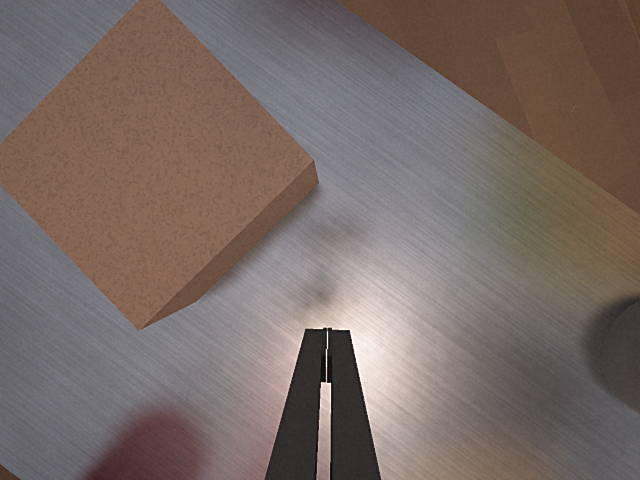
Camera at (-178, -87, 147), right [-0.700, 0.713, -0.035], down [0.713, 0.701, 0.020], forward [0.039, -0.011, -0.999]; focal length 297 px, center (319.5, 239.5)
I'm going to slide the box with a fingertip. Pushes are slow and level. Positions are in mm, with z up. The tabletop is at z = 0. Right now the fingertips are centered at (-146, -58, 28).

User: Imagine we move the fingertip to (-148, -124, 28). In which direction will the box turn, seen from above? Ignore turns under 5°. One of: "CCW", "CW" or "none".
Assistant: none

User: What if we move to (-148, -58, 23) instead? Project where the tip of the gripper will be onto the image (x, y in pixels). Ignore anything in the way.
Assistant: (330, 332)
